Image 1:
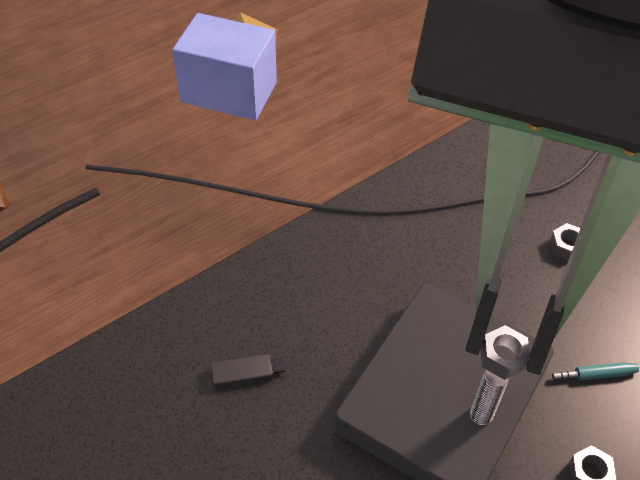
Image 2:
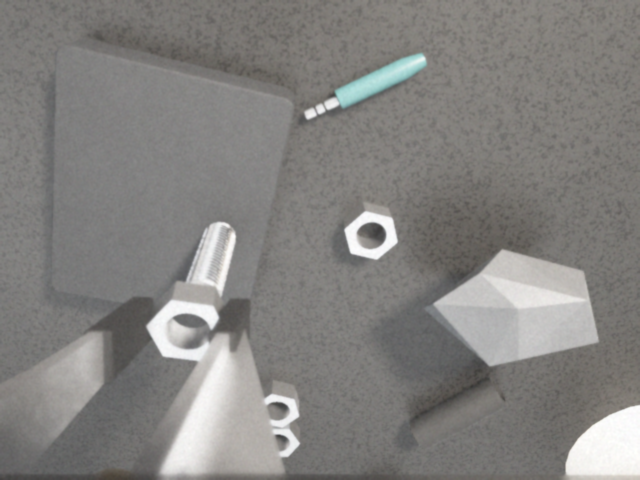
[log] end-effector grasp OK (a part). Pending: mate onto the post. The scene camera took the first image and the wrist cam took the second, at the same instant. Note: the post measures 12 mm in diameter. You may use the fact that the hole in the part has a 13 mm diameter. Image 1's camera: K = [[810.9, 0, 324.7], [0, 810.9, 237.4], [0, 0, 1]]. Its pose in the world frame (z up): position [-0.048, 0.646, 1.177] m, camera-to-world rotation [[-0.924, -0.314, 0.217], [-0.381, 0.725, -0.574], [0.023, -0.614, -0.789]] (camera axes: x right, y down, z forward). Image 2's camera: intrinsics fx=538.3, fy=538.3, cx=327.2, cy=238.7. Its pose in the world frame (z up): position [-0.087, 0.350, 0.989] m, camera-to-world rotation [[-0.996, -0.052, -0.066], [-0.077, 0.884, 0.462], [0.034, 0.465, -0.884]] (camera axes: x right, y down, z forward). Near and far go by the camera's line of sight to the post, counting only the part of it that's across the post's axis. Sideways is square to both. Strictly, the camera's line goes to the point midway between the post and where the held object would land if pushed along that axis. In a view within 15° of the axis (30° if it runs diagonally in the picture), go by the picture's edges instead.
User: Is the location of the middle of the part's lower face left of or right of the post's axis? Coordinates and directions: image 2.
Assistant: Left

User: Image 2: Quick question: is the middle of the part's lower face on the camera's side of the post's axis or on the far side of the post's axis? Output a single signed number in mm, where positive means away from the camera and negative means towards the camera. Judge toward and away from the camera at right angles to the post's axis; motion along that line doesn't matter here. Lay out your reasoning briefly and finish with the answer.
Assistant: Image 2: leading end at [192, 310], post at [201, 295]
Image 1: leading end at [501, 358], post at [497, 375]
Let g be the gap along the axis, d the offset away from image 2's camera, and s the offset to the right in image 2
s ≈ -1.4 mm
In image 2 it looks 4.9 mm out along the axis: 0.58 g + 0.82 d + 0.01 s = 4.9
In image 1 it looks 7.9 mm out along the axis: 0.51 g - 0.84 d - 0.19 s = 7.9
Solving: g = 11.5 mm, d = -2.1 mm
So: -2.1

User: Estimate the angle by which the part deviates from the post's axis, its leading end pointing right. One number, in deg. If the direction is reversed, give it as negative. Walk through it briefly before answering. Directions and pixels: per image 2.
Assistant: Leading end at [192, 310]
10 mm back along its center line: [187, 331]
If it were straight, that would be at [185, 331]
The difference has a component of 2.2 px right
At about 3.67 px/mm, that's 2.2 / 3.67 = 0.6 mm
Its tail end leans asin(0.6 / 10) = 3° that way, so its leading end points left
So: -3
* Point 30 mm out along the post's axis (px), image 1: [510, 341]
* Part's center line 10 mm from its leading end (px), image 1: [507, 347]
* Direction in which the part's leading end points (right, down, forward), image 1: [-0.08, 0.59, 0.80]
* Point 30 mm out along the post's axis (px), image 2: [182, 358]
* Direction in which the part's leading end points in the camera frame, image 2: [-0.10, -0.47, 0.88]
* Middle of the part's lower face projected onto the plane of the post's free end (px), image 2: [199, 289]
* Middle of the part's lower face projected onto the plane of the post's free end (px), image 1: [496, 370]

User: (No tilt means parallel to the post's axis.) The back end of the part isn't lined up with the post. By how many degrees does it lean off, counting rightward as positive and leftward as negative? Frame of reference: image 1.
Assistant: +4°

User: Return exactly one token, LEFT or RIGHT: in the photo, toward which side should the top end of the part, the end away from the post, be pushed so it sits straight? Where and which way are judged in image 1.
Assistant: LEFT
